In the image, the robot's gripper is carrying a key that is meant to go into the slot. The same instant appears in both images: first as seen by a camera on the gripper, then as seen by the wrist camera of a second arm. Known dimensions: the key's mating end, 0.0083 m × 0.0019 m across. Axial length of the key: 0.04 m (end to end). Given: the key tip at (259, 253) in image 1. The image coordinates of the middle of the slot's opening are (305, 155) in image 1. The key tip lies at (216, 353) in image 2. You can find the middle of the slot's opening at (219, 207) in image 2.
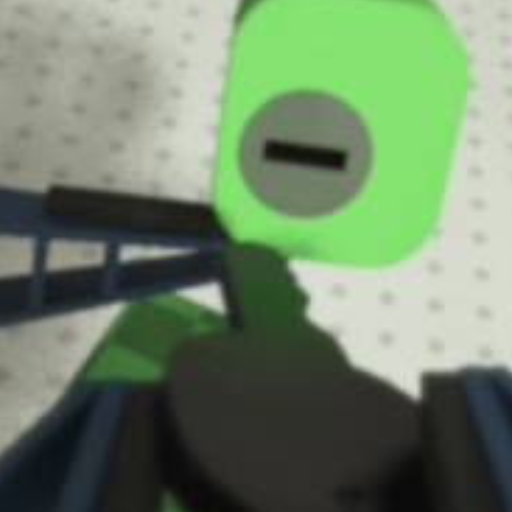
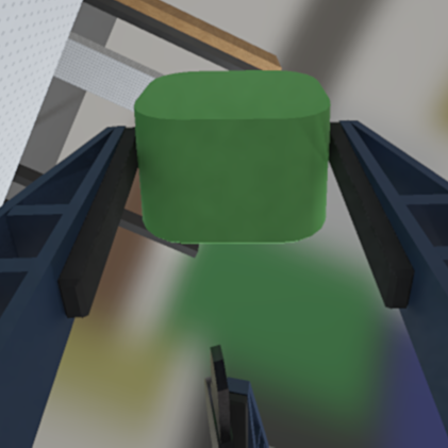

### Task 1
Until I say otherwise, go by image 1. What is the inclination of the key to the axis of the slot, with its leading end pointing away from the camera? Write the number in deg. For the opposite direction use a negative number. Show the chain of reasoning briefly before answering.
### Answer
If it were straight, the key would be seen about 24° from end-on
It's seen about 26° from end-on
Its back end leans 26 - 24 = 2° away from the camera, so its leading end points towards the camera
Answer: -2
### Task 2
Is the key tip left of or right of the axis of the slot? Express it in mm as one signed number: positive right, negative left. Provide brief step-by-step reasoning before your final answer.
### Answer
Leading end at (259, 253), slot at (305, 155)
Gap along the axis ≈ 25.2 mm
Pushed straight in, it lands at (263, 156)
Its miss has a component of 42.3 px left
Scale that way ≈ 9.57 px/mm
Offset = 42.3 / 9.57 = 4.4 mm
Answer: -4.4
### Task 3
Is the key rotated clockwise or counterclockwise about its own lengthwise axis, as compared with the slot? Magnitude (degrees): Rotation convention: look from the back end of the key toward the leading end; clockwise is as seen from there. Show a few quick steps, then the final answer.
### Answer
Across its leading end, its midline runs from (246, 249) to (273, 258)
Matched to the slot, that would run from (244, 252) to (274, 254)
So it's rolled about 16° clockwise
Answer: Clockwise, 16 degrees
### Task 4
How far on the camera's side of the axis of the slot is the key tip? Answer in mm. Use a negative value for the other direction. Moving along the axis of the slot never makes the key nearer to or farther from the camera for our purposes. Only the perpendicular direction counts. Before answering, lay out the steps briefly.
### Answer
Image 1: leading end at (259, 253), slot at (305, 155)
Image 2: leading end at (216, 353), slot at (219, 207)
Let g be the gap along the axis, d the offset away from image 1's camera, and s the offset to the right in image 1
s ≈ -4.4 mm
In image 1 it looks 7.8 mm out along the axis: 0.32 g + 0.95 d + 0.06 s = 7.8
In image 2 it looks 23.4 mm out along the axis: 0.84 g - 0.14 d - 0.53 s = 23.4
Solving: g = 25.1 mm, d = 0.0 mm
Answer: 0.0
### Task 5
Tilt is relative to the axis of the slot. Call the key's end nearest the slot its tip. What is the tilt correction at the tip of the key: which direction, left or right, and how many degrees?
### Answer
Right, 9°
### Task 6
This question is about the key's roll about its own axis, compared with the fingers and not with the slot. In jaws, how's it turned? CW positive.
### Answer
+26°
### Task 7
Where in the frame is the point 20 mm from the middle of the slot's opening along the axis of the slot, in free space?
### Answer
(311, 228)
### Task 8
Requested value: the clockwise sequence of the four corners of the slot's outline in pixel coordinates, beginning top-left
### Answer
(265, 138), (348, 150), (344, 171), (261, 159)
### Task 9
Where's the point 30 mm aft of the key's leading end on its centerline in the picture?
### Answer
(334, 471)
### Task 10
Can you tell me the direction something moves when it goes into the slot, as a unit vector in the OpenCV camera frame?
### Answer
[-0.03, -0.39, 0.92]
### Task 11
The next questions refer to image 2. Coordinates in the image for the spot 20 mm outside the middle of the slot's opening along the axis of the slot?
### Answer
(222, 306)
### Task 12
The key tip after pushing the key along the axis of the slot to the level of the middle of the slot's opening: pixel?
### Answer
(212, 223)
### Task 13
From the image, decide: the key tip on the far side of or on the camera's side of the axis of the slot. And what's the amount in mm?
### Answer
Camera's side, 4.3 mm
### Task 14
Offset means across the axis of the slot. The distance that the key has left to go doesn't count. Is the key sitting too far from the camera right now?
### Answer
No
